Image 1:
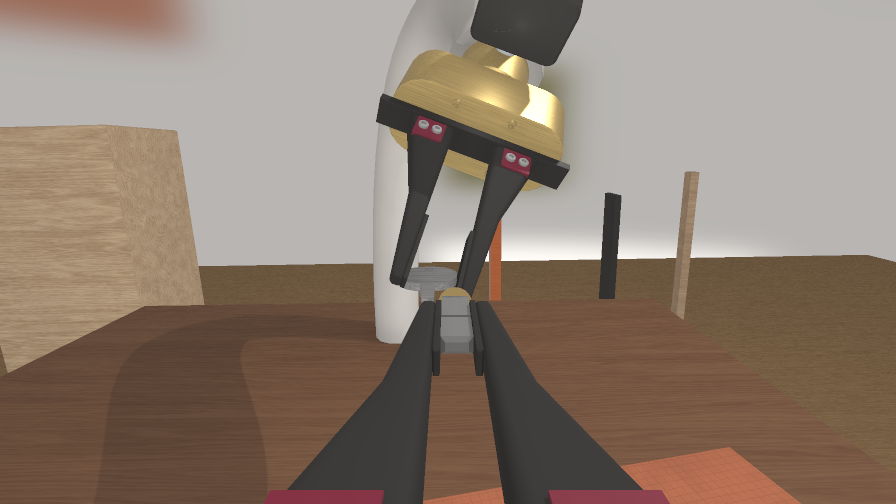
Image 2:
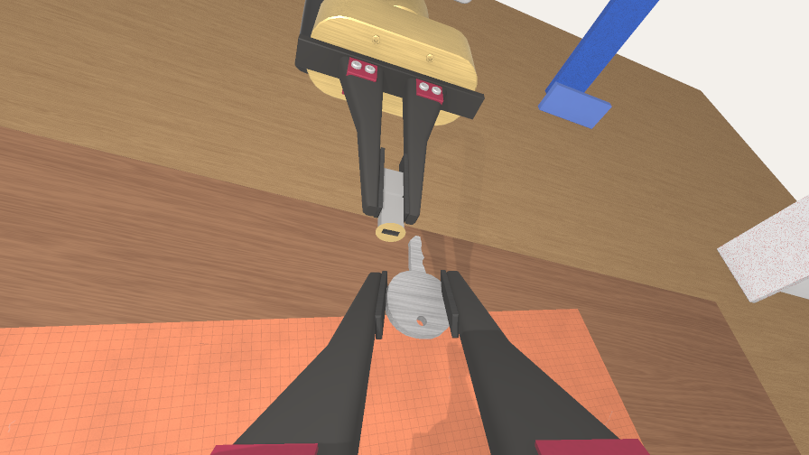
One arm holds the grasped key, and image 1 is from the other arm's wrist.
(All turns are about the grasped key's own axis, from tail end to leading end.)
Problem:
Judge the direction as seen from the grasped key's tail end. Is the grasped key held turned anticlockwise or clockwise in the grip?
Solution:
clockwise

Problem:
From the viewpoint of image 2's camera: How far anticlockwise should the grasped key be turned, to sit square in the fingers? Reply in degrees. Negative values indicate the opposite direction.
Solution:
+20

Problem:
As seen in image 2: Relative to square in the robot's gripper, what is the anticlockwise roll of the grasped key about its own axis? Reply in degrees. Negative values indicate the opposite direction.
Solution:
-20

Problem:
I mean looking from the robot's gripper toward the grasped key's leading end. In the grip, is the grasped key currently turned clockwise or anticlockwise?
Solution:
clockwise
